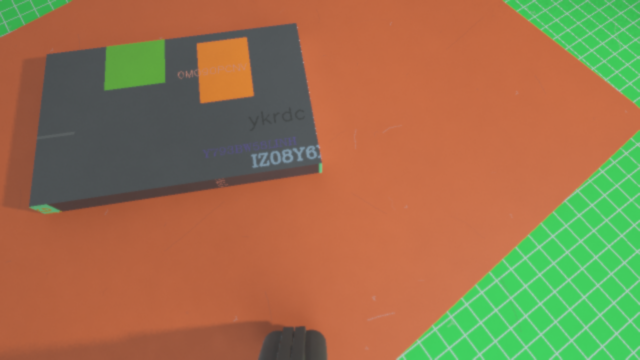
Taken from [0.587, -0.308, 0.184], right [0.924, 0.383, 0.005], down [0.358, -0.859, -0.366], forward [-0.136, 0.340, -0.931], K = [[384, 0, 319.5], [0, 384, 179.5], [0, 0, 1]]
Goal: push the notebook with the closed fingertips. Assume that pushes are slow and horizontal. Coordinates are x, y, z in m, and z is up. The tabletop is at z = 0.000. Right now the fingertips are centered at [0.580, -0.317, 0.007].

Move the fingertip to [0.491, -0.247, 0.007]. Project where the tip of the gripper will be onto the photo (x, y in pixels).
[192, 138]

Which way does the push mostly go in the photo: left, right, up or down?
up

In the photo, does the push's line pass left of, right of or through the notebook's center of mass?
Through it

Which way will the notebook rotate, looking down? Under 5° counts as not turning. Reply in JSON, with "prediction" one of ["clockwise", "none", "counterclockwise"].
{"prediction": "none"}
